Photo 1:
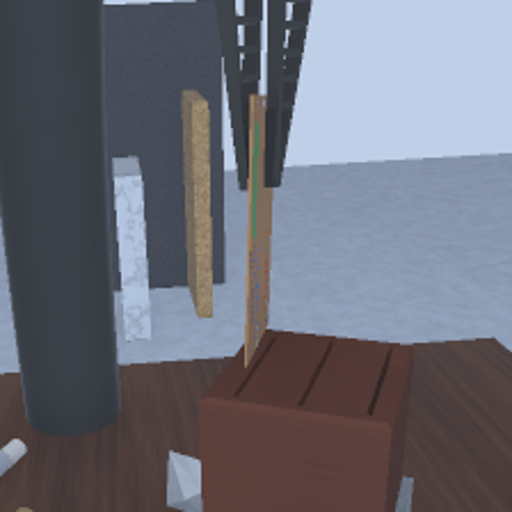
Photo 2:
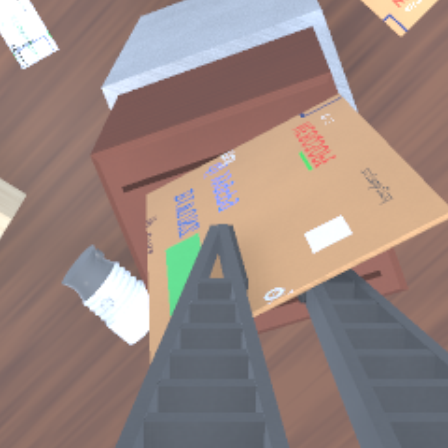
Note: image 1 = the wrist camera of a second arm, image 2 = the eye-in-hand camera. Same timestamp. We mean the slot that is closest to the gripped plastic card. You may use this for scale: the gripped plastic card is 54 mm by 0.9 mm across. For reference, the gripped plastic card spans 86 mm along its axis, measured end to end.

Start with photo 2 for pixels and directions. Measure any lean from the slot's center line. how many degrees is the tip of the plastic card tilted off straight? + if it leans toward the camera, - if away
-3°
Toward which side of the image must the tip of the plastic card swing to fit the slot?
Right
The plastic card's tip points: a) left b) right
a
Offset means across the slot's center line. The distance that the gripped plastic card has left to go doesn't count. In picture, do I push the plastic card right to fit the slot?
No
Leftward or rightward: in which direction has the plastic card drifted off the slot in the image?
Rightward
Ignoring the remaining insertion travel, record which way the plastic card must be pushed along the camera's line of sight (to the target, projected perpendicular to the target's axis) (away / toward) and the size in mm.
Away, 4.3 mm
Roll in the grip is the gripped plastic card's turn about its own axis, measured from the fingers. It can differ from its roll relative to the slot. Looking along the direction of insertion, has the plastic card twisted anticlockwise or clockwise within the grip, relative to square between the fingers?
anticlockwise
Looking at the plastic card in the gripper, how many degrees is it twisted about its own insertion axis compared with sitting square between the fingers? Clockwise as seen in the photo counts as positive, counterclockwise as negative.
-29°
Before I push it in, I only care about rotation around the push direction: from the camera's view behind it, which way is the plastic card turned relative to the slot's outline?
Counterclockwise
